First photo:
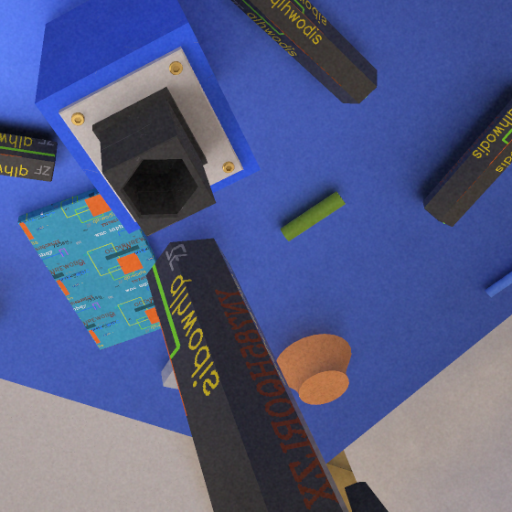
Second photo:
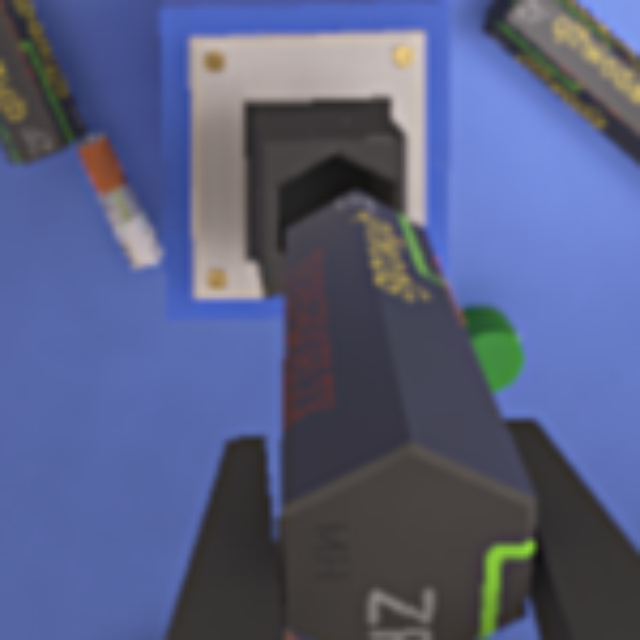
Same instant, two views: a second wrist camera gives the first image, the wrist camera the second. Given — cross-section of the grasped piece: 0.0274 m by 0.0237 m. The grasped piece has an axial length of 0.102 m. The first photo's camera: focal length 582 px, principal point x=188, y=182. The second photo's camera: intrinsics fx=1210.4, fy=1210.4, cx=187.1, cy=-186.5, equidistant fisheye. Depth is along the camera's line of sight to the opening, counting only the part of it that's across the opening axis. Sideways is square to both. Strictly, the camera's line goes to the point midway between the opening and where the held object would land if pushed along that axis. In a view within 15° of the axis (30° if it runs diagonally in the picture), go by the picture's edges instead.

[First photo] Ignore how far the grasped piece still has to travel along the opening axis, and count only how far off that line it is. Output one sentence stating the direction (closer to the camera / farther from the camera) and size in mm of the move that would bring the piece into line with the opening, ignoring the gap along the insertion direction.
Move it 2.8 mm closer to the camera.
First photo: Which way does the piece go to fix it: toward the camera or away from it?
Toward the camera, 2.8 mm.
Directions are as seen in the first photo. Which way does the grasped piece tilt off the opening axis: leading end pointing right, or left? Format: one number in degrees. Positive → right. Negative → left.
-5.1
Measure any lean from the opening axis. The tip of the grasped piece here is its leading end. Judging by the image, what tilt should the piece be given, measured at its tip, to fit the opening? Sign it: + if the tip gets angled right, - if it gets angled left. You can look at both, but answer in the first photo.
5.1°
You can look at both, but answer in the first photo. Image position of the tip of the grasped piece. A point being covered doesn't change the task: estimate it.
x=188, y=269
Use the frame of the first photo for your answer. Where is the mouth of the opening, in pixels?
x=161, y=189
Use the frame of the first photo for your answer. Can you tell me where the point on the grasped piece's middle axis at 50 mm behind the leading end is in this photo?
x=239, y=401
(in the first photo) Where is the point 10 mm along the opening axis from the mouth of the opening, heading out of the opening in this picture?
x=164, y=204
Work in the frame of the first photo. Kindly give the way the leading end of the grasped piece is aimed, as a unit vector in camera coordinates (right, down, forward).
[-0.25, -0.52, 0.82]
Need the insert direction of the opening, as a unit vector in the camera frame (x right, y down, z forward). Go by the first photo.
[-0.16, -0.54, 0.82]
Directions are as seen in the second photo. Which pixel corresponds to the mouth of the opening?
x=335, y=218
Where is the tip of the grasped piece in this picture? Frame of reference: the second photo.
x=354, y=265
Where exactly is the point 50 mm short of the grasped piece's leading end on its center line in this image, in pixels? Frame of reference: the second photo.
x=372, y=371
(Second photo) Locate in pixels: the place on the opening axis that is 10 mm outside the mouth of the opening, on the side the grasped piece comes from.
x=342, y=232
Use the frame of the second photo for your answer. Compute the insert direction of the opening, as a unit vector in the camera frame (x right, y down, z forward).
[0.00, 0.06, 1.00]
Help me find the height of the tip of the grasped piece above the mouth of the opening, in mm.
42.4 mm
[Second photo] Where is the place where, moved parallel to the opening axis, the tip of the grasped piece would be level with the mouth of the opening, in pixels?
x=325, y=203
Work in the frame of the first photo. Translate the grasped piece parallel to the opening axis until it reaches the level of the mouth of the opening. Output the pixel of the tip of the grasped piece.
x=170, y=193
